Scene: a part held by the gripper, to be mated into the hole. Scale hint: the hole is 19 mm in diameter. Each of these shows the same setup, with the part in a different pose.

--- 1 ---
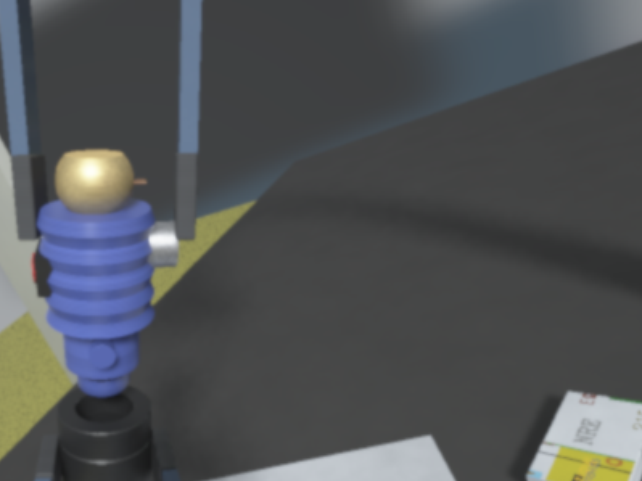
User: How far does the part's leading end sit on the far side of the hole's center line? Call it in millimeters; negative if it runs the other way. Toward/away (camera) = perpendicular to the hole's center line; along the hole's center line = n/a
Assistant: 0

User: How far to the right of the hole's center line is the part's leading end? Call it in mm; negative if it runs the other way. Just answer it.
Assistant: 0

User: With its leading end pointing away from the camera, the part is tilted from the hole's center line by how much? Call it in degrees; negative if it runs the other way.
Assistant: +6
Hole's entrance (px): (104, 405)

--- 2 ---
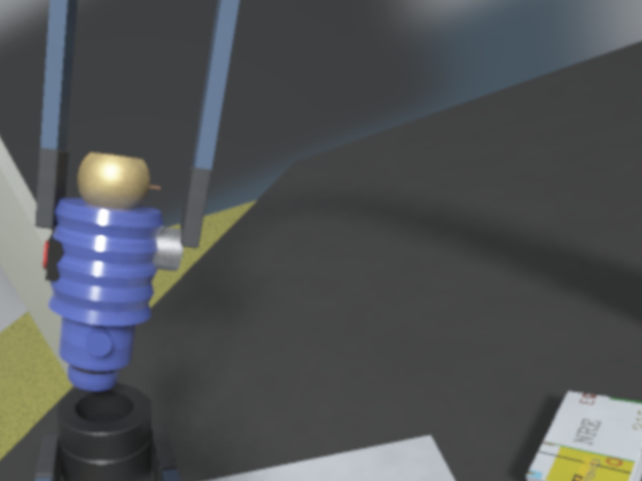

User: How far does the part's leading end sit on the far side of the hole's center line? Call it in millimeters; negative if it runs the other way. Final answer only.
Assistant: +3

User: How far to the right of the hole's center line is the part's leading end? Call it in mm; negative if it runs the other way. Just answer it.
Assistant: -3

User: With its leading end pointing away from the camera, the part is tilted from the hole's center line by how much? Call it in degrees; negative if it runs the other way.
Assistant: -2
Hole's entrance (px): (104, 405)

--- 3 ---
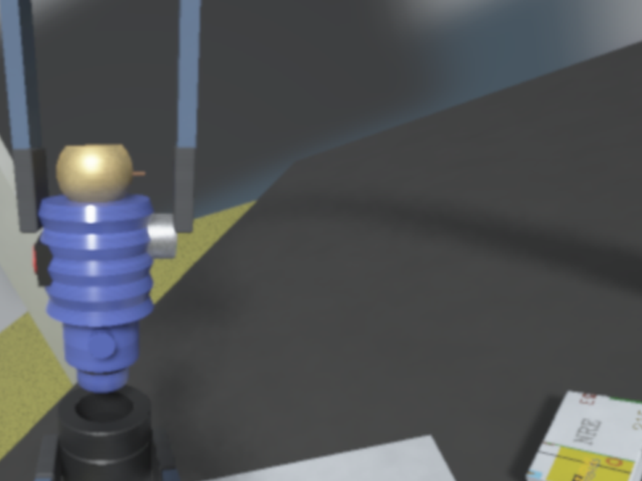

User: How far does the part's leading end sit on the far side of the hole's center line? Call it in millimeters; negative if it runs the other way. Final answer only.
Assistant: -1

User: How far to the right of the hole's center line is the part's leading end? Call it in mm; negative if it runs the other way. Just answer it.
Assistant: 0

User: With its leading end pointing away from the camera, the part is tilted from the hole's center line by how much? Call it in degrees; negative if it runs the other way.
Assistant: 0
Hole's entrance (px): (104, 405)

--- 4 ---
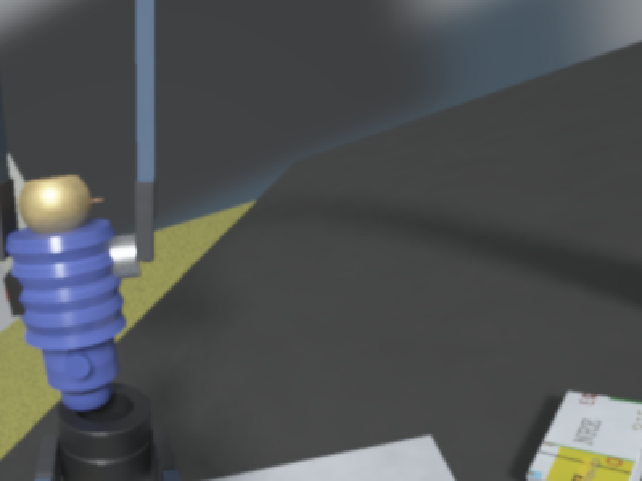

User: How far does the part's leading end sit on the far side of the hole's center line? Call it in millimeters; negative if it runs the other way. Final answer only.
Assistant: +3

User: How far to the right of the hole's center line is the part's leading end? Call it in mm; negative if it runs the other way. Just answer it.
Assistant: -5

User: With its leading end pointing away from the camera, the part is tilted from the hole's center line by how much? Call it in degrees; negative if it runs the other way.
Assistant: -1
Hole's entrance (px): (104, 405)

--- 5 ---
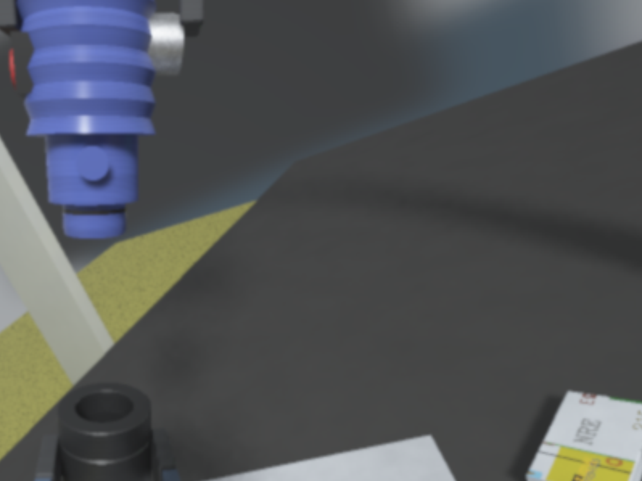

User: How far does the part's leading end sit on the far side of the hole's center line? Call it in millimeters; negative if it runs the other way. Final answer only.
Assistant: -8

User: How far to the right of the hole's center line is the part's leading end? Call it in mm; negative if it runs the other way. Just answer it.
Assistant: -1

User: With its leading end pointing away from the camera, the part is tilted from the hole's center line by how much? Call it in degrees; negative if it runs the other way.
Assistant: -2
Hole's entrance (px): (104, 405)

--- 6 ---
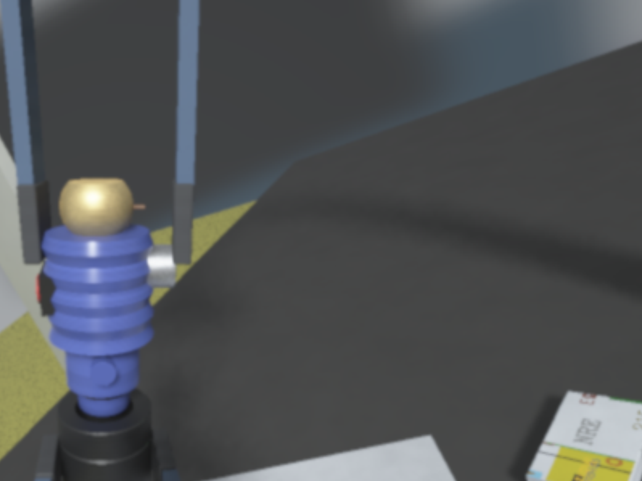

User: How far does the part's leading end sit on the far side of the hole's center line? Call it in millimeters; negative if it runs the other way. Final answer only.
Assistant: 0

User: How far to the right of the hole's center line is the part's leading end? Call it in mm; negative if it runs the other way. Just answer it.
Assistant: 0

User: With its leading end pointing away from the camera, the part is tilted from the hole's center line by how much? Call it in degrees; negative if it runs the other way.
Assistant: 0
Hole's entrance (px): (104, 405)

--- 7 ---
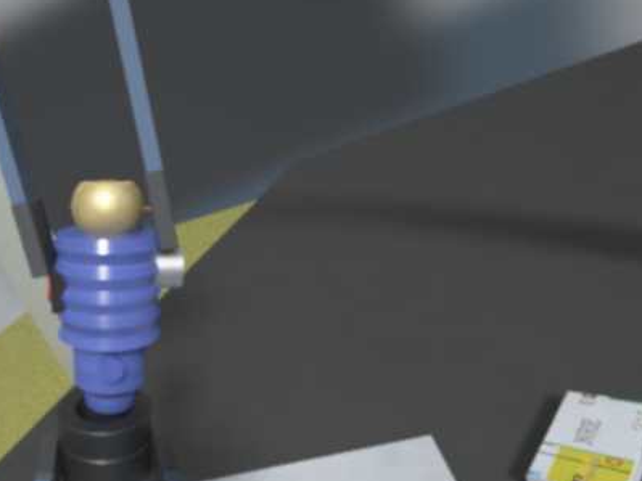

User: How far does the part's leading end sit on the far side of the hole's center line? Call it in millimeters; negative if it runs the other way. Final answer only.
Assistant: +2

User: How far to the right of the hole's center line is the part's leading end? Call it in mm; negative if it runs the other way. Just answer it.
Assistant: +2

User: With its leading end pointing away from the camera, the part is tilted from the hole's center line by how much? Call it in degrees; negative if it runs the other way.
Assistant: -2
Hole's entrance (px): (104, 405)

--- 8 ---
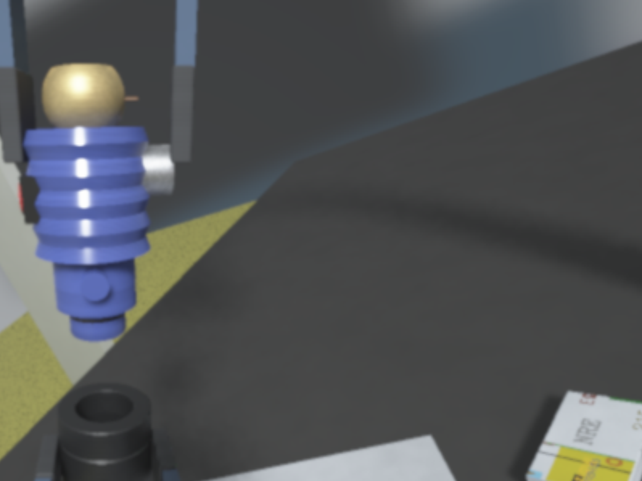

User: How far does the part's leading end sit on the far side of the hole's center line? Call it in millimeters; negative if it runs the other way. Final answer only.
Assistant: -5

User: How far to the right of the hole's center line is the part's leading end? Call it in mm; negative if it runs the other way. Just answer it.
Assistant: -1

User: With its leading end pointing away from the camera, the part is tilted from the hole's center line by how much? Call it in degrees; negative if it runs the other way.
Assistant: 0
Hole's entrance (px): (104, 405)
